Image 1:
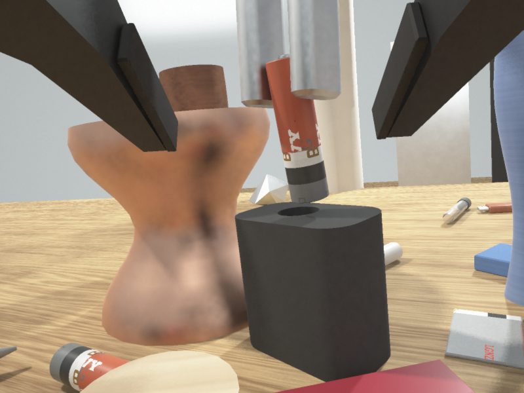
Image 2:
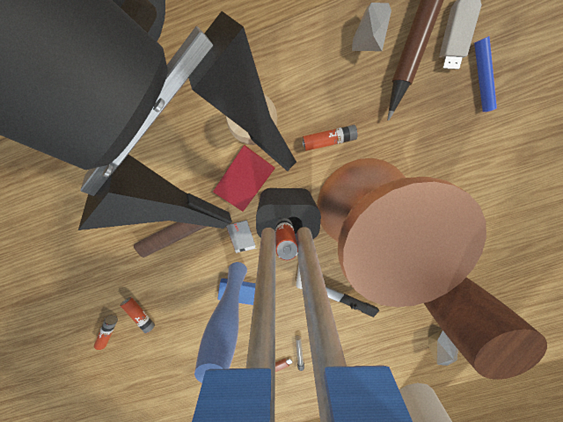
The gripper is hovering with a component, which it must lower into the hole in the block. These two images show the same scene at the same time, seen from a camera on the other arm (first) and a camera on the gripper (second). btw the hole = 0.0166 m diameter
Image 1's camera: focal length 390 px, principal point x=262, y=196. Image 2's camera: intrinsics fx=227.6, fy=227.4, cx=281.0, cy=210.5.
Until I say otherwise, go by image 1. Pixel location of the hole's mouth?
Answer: x=298, y=211

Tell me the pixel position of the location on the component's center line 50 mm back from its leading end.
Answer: x=285, y=59

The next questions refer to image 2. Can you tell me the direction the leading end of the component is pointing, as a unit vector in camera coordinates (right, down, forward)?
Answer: [-0.03, -0.24, 0.97]

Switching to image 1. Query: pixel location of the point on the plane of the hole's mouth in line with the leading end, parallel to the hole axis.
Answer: x=311, y=213

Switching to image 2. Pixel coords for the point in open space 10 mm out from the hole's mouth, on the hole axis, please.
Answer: x=294, y=230

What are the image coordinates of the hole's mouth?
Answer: x=293, y=225

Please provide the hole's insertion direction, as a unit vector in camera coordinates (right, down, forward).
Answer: [-0.02, -0.35, 0.94]

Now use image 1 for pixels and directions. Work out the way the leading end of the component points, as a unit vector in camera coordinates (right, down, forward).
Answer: [0.20, 0.95, 0.24]

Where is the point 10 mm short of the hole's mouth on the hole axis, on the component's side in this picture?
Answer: x=295, y=186

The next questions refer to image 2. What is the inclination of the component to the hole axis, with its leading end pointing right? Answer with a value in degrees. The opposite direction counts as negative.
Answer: -1

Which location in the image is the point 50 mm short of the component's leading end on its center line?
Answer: x=287, y=250

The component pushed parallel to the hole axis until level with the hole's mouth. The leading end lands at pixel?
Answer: x=283, y=223

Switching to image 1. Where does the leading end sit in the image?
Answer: x=310, y=197

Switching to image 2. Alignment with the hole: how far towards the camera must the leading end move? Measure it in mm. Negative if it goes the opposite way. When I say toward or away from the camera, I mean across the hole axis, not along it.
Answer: -3.2

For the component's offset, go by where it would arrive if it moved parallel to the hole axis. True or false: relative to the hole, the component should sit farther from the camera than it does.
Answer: True

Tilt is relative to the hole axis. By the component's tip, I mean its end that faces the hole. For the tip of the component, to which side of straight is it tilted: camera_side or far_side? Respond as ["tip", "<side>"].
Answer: ["tip", "far_side"]

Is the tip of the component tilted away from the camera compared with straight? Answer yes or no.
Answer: yes

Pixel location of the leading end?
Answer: x=283, y=226

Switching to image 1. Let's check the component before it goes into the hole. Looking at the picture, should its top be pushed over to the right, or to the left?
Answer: Right

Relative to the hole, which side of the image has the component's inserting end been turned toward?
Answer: Right

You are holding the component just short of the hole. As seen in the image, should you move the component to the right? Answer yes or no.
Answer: No

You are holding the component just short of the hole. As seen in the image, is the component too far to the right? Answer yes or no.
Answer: Yes
